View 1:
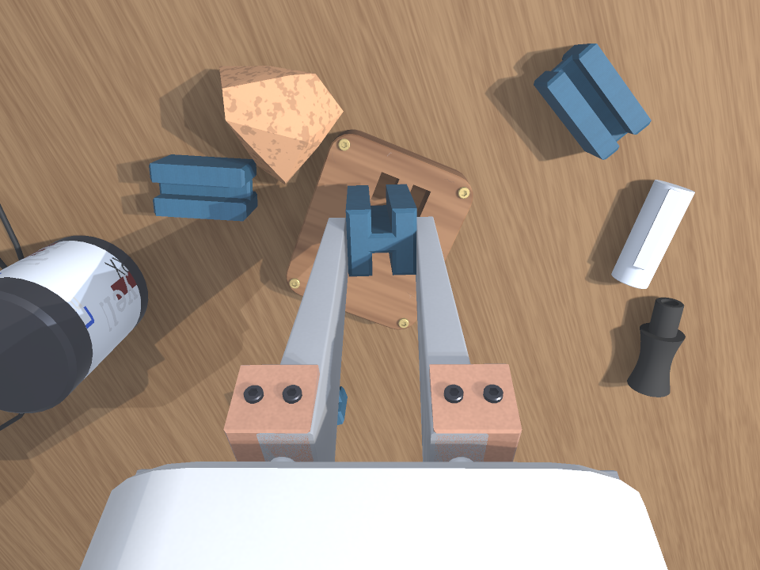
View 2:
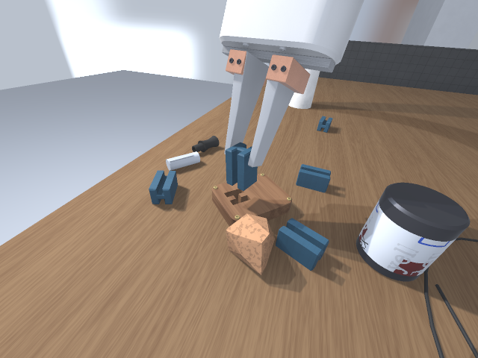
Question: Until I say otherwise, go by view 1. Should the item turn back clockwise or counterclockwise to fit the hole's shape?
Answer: clockwise

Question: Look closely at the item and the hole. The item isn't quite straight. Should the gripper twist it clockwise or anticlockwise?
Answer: clockwise

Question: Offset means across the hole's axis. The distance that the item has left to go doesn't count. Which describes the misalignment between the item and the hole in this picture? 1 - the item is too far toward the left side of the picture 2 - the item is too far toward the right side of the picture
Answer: 1

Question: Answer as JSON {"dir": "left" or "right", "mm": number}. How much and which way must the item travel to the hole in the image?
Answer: {"dir": "right", "mm": 7}

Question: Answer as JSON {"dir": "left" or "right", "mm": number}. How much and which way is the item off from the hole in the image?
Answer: {"dir": "left", "mm": 7}

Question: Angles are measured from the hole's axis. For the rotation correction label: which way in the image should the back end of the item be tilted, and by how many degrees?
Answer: Left, 4°

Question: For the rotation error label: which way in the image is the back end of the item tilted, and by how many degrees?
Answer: Right, 4°

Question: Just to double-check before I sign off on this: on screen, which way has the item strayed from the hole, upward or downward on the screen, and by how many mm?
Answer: Upward, 3 mm

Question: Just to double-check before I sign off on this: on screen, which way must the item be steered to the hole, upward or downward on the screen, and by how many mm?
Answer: Downward, 3 mm

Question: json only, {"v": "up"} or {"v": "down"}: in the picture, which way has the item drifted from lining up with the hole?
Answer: {"v": "up"}
